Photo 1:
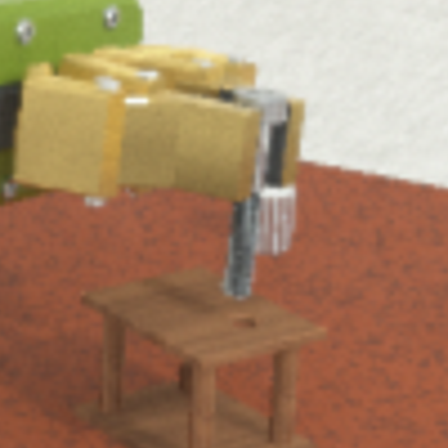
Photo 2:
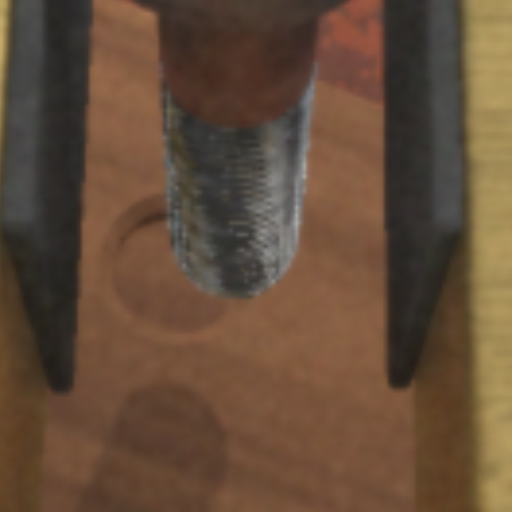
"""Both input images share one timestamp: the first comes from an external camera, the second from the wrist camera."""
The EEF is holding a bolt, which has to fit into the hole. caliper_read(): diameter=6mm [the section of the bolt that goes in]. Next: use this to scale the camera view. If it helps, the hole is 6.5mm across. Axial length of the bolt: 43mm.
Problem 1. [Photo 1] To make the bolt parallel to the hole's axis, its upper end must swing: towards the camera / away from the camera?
Towards
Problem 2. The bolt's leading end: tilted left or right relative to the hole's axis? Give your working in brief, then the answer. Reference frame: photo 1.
Leading end at [235, 293]
30 mm back along its center line: [253, 154]
If it were straight, that would be at [244, 158]
The difference has a component of 8.1 px right
At about 4.94 px/mm, that's 8.1 / 4.94 = 1.6 mm
Its upper end leans asin(1.6 / 30) = 3° that way, so its leading end points left
Final answer: Left
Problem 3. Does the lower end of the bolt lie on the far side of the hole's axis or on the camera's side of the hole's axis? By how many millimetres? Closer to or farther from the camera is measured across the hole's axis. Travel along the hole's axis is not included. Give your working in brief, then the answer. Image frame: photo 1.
Photo 1: leading end at [235, 293], hole at [241, 320]
Photo 2: leading end at [234, 240], hole at [178, 266]
Let g be the gap along the axis, d the offset away from photo 1's camera, and s the offset to the right in photo 1
s ≈ -1.5 mm
In photo 1 it looks 5.4 mm out along the axis: 0.92 g + 0.38 d = 5.4
In photo 2 it looks 2.0 mm out along the axis: 0.31 g - 0.68 d + 0.66 s = 2.0
Solving: g = 6.5 mm, d = -1.4 mm
Final answer: 1.4 mm to the camera's side
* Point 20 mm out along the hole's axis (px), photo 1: [247, 231]
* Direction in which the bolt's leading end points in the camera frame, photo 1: [-0.08, 0.97, 0.22]
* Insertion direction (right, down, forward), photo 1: [-0.01, 0.95, 0.32]
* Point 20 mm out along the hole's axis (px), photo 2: [230, 122]
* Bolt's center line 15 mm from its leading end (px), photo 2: [236, 127]
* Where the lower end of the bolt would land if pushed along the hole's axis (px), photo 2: [217, 280]
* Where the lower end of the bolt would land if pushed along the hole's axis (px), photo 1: [234, 322]
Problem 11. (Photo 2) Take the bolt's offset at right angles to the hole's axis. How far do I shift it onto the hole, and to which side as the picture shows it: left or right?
2.1 mm to the left
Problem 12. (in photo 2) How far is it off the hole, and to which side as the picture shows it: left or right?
2.1 mm to the right
